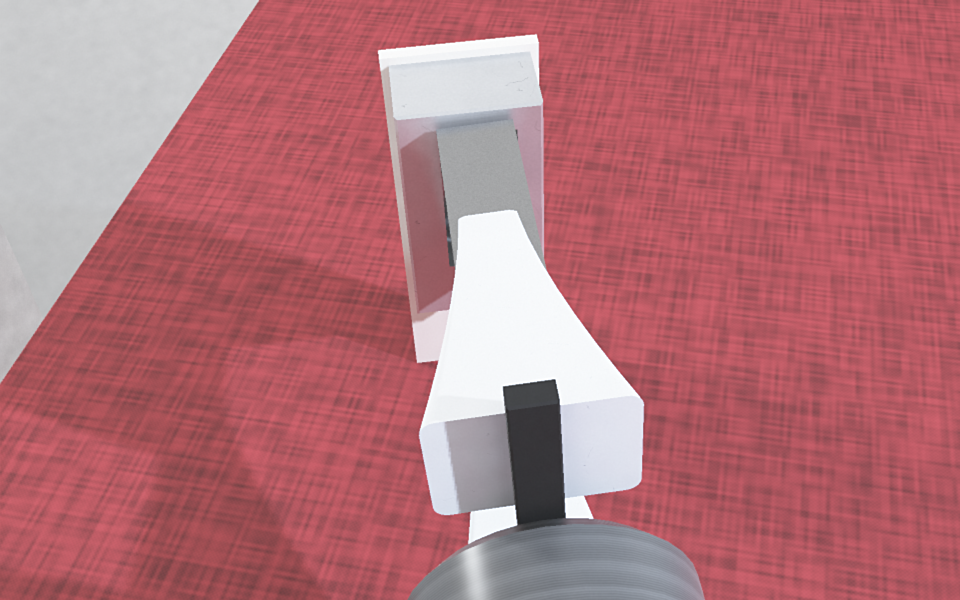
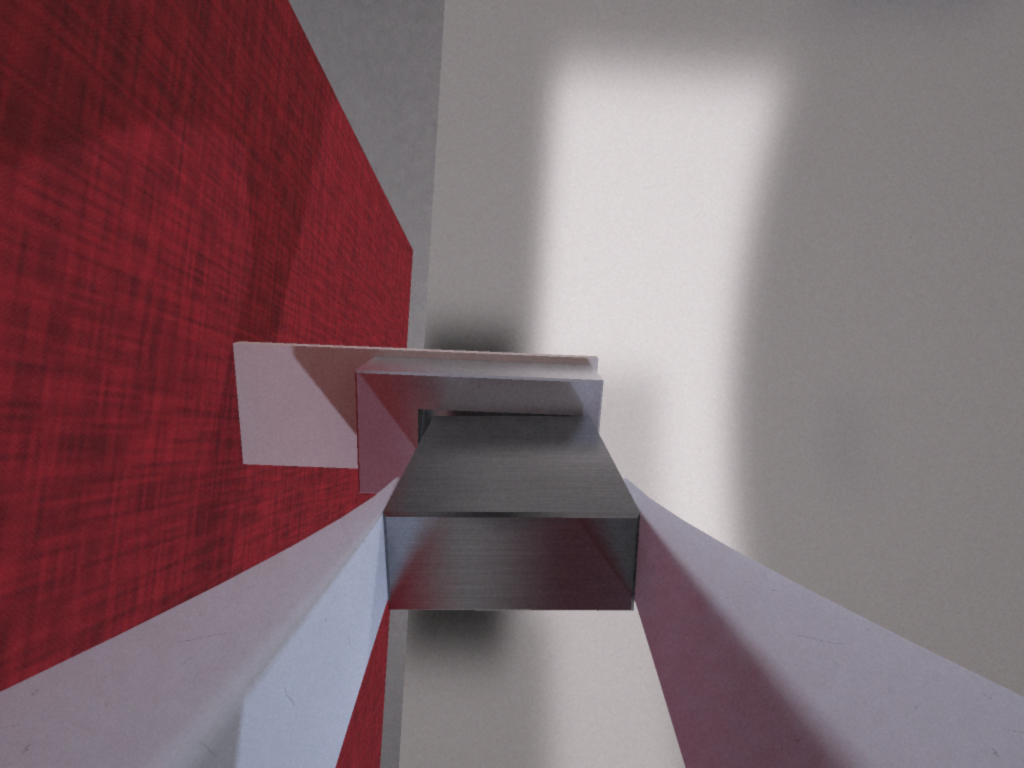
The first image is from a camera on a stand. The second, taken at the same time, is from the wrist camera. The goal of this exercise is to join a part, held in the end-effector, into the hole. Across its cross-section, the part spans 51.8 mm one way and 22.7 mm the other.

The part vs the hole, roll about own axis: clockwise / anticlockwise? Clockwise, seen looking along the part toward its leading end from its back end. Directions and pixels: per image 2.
Anticlockwise
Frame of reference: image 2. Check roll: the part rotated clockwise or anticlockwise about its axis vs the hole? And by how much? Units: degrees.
Anticlockwise, 2.2°
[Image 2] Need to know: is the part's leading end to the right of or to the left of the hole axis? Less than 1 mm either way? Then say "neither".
Right
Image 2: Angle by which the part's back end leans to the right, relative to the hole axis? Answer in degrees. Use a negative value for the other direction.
0.0
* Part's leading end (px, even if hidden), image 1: (481, 190)
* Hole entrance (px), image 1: (481, 201)
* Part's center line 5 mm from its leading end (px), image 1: (483, 200)
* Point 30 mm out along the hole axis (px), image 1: (493, 266)
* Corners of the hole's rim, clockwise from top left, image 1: (438, 137), (517, 129), (520, 258), (449, 266)
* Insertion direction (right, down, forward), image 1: [-0.11, -0.70, 0.70]
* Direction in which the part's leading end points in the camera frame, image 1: [-0.11, -0.70, 0.70]
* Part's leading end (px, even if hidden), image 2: (511, 447)
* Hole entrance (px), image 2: (495, 445)
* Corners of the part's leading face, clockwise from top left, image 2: (436, 417), (587, 417), (584, 477), (438, 476)
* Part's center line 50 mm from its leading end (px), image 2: (511, 521)
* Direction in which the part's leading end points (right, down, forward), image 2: [0.00, -0.22, 0.97]
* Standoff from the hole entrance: 1.2 mm
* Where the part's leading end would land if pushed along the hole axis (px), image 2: (511, 446)
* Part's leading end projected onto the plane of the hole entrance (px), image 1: (480, 187)
